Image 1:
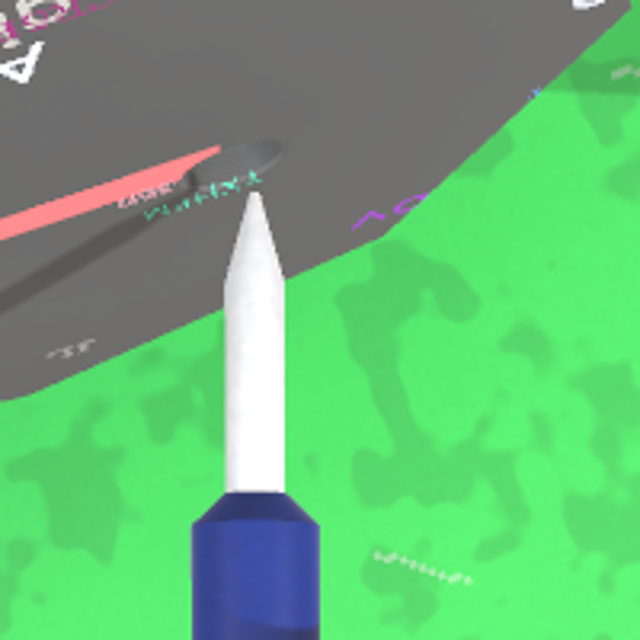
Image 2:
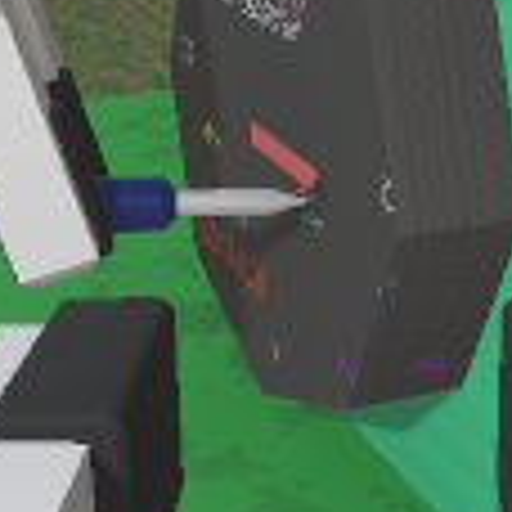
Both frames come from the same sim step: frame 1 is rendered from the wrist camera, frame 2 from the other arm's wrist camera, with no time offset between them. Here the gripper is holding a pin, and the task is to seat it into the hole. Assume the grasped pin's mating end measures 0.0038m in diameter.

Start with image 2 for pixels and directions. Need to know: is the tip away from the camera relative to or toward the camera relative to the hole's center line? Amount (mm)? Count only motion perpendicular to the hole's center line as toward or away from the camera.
toward, 1 mm

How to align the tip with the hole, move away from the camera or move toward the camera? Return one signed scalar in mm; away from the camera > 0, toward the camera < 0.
1

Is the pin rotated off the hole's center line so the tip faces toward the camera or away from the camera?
toward

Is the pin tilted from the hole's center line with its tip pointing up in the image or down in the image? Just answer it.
down
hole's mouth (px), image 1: [234, 166]
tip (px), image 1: [254, 192]
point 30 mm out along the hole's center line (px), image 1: [383, 615]
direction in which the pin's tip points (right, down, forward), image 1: [0.00, -1.00, -0.03]
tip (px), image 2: [306, 200]
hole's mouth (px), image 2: [318, 202]
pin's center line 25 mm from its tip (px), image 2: [135, 204]
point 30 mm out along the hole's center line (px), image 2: [124, 230]
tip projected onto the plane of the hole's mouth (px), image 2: [320, 199]
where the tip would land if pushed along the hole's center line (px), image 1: [243, 159]
